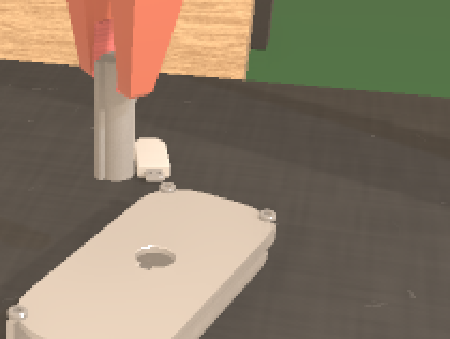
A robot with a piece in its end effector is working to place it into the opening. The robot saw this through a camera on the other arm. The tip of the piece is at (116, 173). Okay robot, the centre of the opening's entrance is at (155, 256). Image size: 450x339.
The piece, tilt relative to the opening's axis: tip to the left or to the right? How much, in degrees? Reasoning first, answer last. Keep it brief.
Tip at (116, 173)
30 mm back along its center line: (117, 94)
If it were straight, that would be at (119, 94)
The difference has a component of 2.0 px to the left
At about 2.94 px/mm, that's 2.0 / 2.94 = 0.7 mm
Its upper end leans asin(0.7 / 30) = 1° that way, so its tip points to the right
Final answer: 1° right

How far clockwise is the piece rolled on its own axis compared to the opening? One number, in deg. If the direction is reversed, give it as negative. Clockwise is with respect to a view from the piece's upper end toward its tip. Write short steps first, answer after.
Across its tip, its midline runs from (99, 178) to (133, 168)
Matched to the opening, that would run from (106, 181) to (126, 165)
So it's rolled about 25° clockwise
Final answer: 25

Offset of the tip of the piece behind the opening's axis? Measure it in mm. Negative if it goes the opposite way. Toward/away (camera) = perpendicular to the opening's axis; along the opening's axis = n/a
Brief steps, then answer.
Tip at (116, 173), opening at (155, 256)
Gap along the axis ≈ 27.3 mm
Pushed straight in, it lands at (114, 238)
Its miss has a component of 16.2 px away from the viewer
Scale that way ≈ 1.41 px/mm
Offset = 16.2 / 1.41 = 11.5 mm
Final answer: 11.5
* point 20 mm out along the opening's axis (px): (158, 208)
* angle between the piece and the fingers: 3°
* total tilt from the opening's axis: 2°
